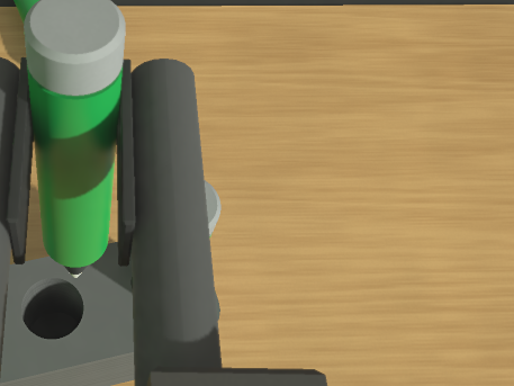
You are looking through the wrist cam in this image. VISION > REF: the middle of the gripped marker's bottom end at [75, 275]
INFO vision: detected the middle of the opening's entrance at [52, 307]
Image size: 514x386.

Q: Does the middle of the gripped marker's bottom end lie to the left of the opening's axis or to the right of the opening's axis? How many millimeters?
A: Right, 7.0 mm
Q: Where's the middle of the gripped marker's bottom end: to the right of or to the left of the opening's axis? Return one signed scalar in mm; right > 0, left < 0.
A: 7.0
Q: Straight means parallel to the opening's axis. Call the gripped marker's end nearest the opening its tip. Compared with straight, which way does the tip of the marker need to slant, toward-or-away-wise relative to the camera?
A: Away from the camera
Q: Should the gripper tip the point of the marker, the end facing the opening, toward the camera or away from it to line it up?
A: Away from it
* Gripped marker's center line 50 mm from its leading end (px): [75, 175]
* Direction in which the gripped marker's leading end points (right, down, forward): [-0.02, 0.57, 0.82]
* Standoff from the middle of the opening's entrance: 28.4 mm
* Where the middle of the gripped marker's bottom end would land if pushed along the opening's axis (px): [75, 306]
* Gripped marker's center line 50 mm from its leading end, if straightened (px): [75, 192]
